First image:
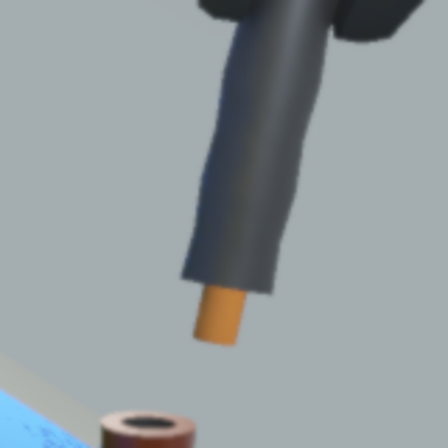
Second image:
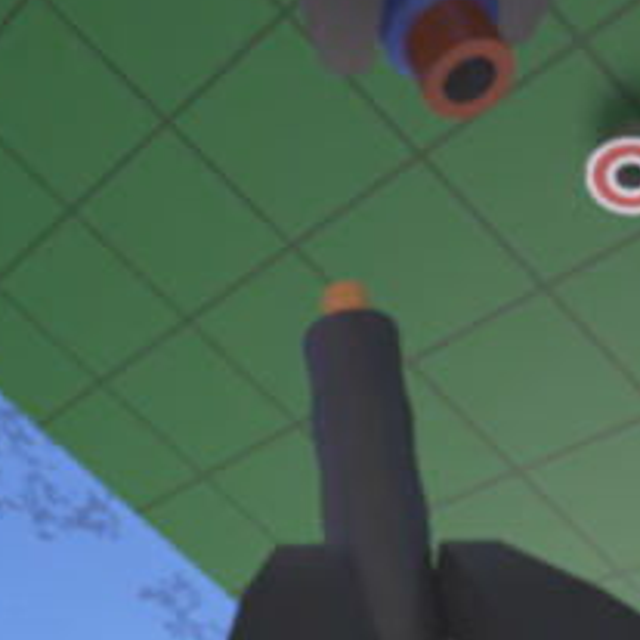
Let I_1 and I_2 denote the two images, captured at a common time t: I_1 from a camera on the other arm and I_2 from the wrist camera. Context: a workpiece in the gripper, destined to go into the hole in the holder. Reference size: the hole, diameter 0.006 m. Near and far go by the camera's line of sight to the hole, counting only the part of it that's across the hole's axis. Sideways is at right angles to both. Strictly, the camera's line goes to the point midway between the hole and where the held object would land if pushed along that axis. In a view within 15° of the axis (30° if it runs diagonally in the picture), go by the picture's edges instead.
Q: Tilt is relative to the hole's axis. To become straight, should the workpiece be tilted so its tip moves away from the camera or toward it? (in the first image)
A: It should be tilted so its tip moves away from the camera.
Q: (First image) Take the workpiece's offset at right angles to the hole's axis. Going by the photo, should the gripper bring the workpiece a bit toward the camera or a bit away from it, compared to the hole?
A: A bit toward the camera, 27.9 mm.
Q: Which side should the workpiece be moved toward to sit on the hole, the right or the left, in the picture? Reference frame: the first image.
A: left
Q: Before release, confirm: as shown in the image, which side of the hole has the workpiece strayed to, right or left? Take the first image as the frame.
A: Right
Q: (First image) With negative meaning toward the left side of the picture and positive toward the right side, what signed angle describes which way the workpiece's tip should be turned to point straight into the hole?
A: +8°
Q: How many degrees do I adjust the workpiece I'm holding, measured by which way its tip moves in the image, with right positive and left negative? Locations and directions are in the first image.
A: 8°
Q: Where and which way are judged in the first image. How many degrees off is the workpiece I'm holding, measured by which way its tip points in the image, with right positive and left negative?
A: -8°
